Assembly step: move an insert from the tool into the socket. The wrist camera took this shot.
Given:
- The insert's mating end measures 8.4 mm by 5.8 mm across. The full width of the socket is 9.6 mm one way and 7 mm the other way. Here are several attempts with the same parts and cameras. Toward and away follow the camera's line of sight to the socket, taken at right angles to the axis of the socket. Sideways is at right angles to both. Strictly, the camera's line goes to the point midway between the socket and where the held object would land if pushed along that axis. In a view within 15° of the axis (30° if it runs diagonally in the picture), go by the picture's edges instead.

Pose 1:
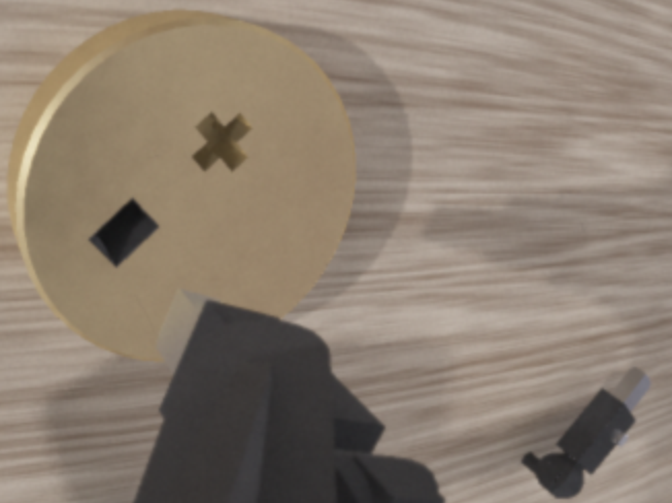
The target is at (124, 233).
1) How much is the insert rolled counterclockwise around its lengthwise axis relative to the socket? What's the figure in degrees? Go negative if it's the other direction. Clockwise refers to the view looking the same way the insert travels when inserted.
27

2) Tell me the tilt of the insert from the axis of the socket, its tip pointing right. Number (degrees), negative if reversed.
0

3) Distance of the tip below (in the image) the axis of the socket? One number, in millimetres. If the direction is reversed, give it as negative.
-0.1

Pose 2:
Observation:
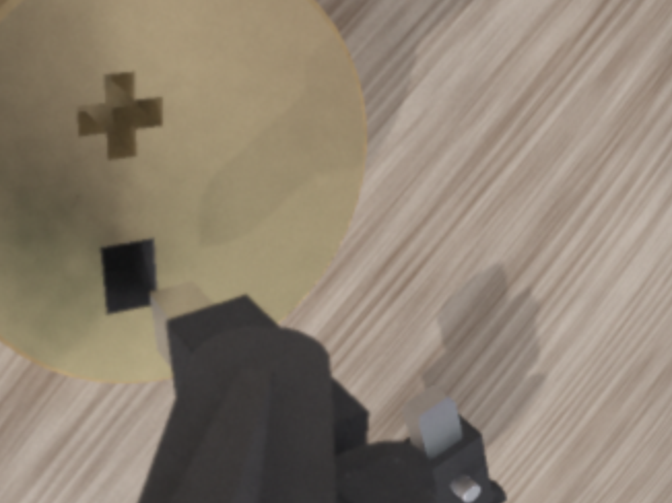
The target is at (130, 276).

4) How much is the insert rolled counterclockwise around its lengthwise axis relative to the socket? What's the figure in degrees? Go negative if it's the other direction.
4

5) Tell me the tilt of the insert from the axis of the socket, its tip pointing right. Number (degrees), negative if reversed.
-3

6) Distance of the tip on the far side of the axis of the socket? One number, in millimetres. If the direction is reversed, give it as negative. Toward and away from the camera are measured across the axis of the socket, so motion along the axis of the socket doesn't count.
3.0

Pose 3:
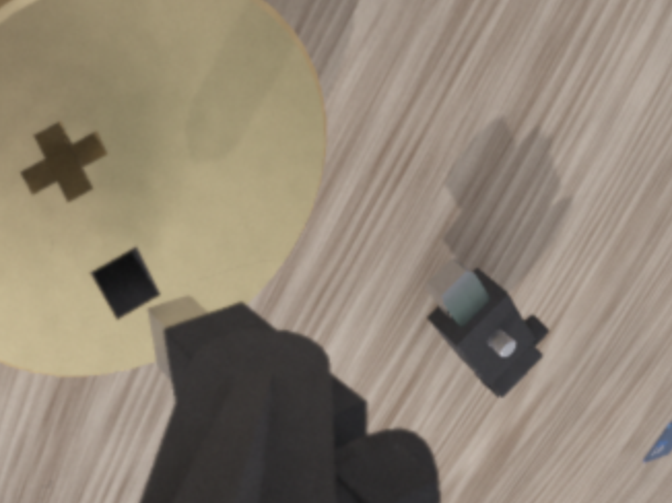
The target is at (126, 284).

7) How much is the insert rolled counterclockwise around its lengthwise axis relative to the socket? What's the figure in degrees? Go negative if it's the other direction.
-18

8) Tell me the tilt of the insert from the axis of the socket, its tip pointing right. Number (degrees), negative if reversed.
-7

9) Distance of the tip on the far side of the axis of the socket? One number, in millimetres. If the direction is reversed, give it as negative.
-0.8

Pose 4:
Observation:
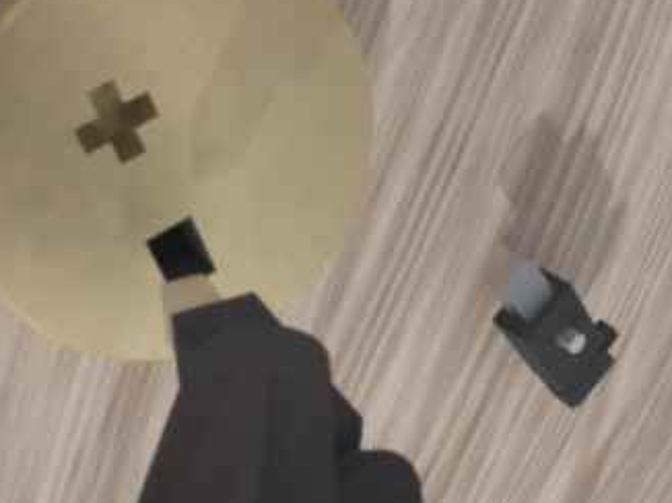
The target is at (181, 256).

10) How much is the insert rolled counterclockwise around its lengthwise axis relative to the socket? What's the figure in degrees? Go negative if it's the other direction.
-18

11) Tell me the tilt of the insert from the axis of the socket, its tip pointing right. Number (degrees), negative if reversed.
0

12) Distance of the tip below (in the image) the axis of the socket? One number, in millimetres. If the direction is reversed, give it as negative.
0.9

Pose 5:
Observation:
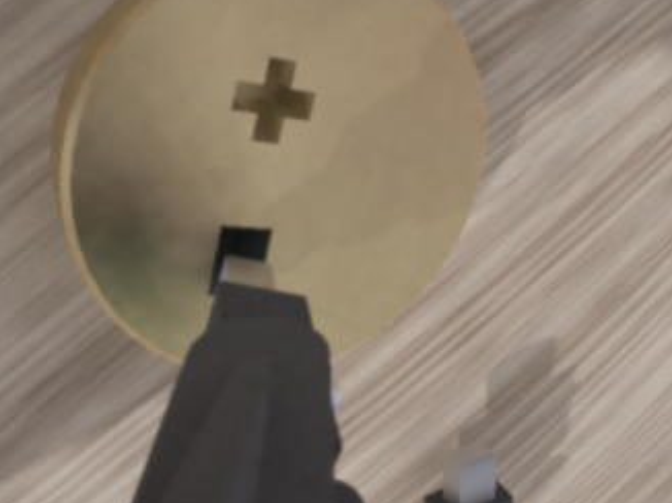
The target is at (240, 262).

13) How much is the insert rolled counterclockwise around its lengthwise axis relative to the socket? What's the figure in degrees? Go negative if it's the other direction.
-2

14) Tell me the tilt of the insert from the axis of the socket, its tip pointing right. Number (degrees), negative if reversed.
18

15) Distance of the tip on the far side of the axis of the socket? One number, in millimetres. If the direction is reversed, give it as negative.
0.2

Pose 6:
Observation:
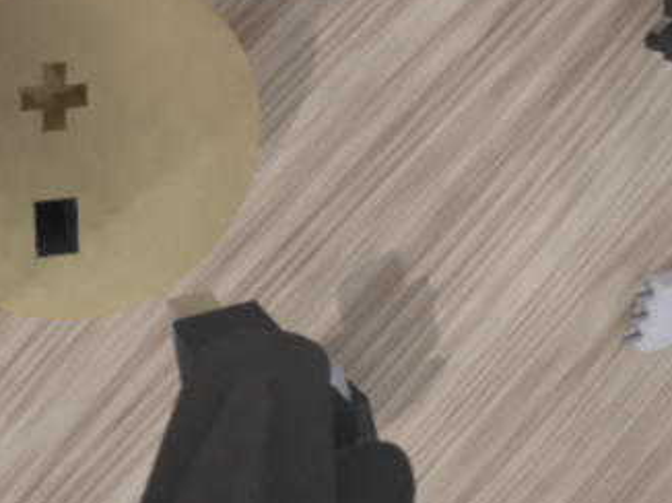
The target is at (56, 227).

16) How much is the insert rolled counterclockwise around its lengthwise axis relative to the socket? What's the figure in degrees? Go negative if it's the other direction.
7

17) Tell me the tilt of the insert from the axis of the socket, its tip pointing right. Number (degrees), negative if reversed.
1

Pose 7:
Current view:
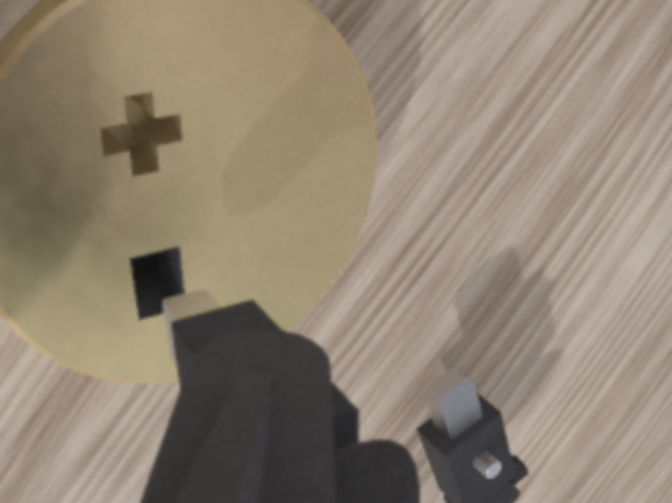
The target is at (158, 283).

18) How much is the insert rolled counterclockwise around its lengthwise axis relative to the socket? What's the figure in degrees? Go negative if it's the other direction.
0

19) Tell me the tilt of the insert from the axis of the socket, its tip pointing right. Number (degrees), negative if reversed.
0

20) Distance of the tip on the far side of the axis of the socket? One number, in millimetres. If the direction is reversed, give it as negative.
0.0
